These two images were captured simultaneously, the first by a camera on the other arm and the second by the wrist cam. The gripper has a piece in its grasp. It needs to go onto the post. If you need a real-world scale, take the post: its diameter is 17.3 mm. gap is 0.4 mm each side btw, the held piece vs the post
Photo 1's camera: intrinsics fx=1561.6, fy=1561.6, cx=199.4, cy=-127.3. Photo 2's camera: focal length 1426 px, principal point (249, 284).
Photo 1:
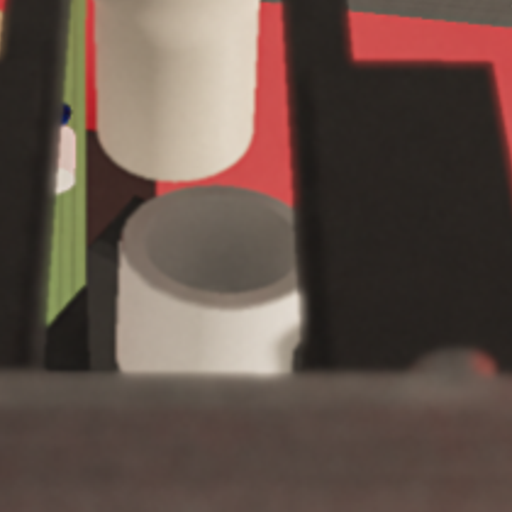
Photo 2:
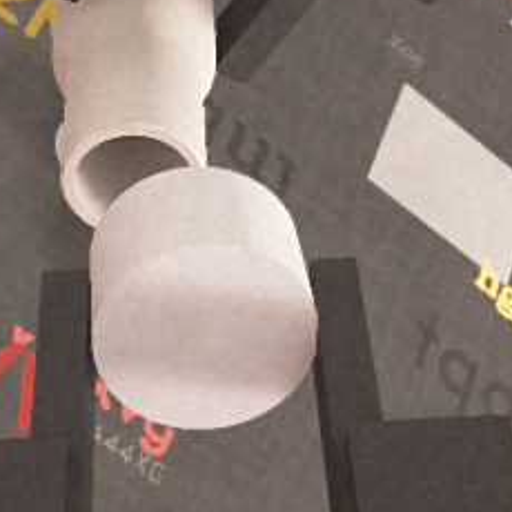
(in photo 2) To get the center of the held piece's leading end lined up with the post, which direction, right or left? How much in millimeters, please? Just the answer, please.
left, 6.7 mm
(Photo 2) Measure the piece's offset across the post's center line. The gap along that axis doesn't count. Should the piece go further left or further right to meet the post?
left
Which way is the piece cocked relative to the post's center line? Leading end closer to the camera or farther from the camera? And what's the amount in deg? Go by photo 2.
farther, 10°
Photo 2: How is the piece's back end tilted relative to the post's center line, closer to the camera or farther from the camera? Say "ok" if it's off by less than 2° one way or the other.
closer
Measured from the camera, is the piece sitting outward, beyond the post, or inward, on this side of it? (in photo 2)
Inward
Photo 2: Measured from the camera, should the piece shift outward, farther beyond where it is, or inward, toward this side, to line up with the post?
Outward
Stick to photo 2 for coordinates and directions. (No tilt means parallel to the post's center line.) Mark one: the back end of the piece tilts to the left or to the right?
right
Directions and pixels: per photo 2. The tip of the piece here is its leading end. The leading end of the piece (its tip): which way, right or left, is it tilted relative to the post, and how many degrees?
Left, 3°
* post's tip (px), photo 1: (175, 128)
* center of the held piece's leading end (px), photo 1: (221, 242)
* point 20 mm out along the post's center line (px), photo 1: (173, 252)
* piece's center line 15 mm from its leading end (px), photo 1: (214, 345)
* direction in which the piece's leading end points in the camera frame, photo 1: [0.06, -0.91, -0.40]
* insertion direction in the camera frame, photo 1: [0.02, -0.83, -0.55]
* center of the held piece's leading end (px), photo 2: (194, 257)
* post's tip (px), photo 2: (134, 183)
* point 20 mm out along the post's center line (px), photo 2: (133, 300)
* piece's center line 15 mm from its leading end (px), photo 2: (205, 335)
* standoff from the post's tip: 13.9 mm
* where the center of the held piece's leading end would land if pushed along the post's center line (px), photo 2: (191, 178)
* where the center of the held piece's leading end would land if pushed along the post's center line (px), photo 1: (224, 153)
